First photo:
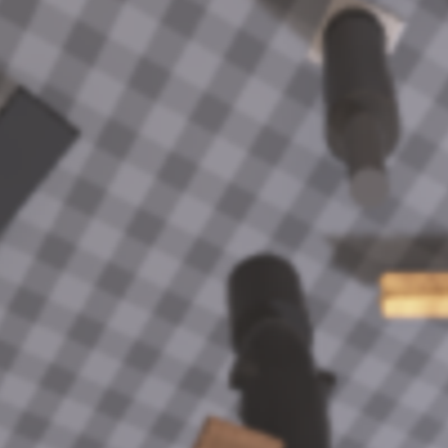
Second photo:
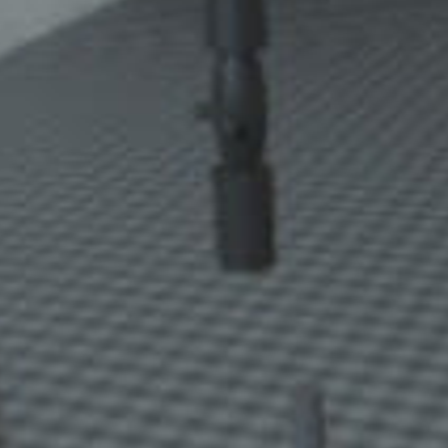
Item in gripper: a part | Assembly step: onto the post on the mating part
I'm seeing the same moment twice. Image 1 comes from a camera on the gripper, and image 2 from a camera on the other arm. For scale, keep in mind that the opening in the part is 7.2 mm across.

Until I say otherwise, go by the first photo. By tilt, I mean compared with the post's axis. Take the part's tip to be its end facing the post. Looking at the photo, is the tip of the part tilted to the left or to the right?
To the left.
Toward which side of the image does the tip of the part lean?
Left
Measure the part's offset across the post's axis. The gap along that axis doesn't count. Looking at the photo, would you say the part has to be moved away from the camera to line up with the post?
No
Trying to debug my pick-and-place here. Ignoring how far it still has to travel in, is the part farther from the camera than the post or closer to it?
Farther
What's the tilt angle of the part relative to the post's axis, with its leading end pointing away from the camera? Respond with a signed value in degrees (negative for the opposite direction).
1
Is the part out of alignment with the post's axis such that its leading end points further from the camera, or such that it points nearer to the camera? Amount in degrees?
1 degree further
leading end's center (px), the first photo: (264, 289)
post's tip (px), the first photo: (369, 188)
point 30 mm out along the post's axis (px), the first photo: (376, 258)
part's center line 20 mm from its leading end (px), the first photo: (273, 343)
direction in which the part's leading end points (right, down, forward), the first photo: [-0.10, -0.54, 0.83]
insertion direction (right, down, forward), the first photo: [0.00, -0.56, 0.83]
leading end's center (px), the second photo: (246, 263)
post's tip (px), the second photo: (306, 386)
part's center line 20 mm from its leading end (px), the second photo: (241, 159)
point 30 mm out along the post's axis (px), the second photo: (300, 231)
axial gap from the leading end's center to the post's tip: 21 mm
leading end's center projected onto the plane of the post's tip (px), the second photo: (252, 363)
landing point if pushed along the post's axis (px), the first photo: (267, 240)
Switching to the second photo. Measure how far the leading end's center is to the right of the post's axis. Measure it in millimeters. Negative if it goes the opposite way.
-11
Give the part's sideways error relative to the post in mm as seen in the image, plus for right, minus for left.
-11 mm
